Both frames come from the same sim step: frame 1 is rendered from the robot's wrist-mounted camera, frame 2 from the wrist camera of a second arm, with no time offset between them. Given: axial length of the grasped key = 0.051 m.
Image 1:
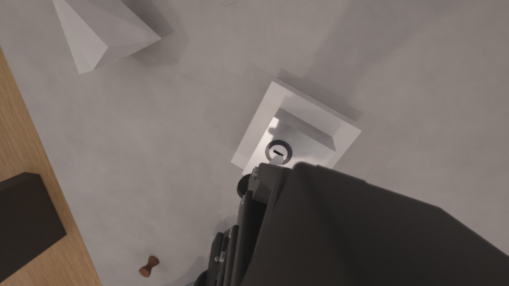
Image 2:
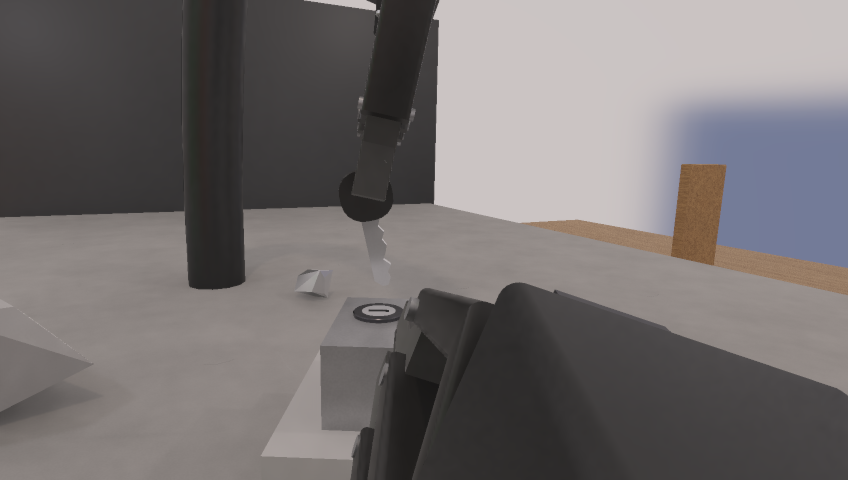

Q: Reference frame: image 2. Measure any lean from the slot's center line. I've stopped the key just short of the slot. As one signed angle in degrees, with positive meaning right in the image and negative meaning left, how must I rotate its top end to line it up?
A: 12°

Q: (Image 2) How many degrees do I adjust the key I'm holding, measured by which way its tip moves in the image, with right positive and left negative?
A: -12°

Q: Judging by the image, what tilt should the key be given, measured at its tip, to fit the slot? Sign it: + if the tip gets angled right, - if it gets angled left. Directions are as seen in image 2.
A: -12°

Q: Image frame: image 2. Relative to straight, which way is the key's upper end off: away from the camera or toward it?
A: Its upper end is off toward the camera.

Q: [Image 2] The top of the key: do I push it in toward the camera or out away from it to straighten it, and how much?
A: Out away from the camera, 10 degrees

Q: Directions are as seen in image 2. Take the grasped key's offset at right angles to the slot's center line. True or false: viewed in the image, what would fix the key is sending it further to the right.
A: False

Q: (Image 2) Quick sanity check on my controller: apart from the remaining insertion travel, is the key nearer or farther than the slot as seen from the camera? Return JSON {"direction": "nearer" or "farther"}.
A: {"direction": "farther"}
